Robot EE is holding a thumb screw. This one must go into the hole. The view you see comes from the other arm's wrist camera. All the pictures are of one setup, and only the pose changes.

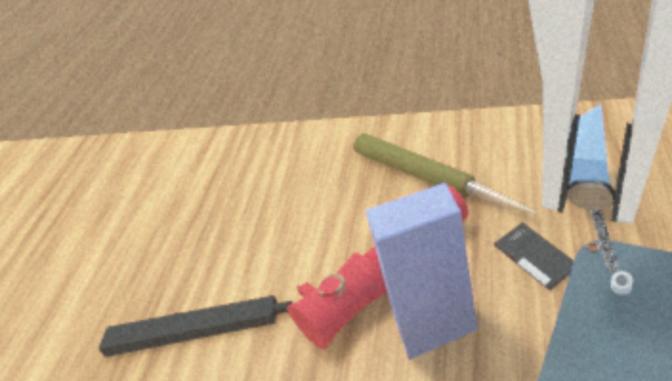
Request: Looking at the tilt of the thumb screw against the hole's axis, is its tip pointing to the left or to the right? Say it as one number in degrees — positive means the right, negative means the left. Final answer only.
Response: 13.8
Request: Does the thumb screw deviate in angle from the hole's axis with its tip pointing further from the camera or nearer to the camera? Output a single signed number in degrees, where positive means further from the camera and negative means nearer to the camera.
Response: -0.6
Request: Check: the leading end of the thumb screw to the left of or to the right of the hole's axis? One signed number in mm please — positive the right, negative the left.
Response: -3

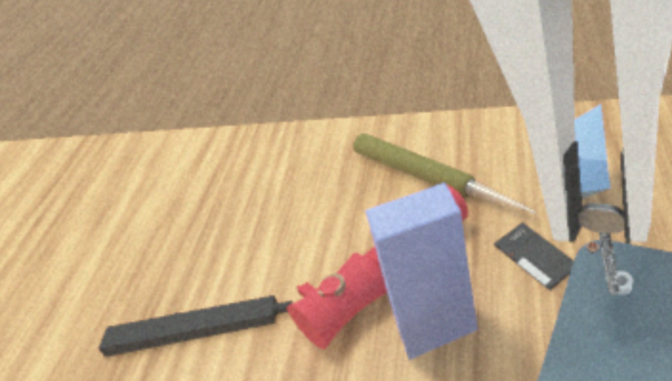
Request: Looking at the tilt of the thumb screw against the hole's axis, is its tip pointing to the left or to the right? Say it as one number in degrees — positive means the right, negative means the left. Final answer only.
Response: 8.5
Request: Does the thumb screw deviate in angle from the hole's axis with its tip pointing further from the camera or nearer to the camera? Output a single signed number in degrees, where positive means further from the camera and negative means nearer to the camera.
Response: -0.1
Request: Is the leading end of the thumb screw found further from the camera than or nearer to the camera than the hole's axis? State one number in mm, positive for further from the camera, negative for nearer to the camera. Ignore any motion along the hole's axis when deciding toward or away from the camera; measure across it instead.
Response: -6
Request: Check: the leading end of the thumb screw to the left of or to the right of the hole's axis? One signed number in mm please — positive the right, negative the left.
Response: -2

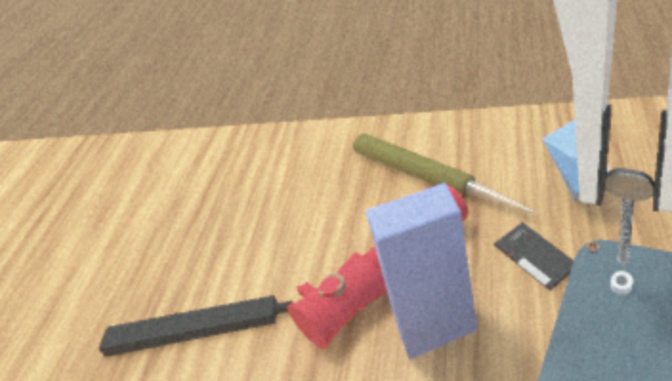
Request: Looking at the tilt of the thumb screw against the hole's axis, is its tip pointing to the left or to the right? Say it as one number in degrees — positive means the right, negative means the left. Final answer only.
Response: 0.0
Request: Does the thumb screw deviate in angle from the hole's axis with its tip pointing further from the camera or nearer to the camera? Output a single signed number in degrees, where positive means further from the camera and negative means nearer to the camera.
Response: 0.0
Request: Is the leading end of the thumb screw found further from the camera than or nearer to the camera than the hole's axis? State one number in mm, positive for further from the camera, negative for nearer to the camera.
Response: 0
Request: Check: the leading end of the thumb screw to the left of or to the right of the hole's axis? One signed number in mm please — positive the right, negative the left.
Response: 0
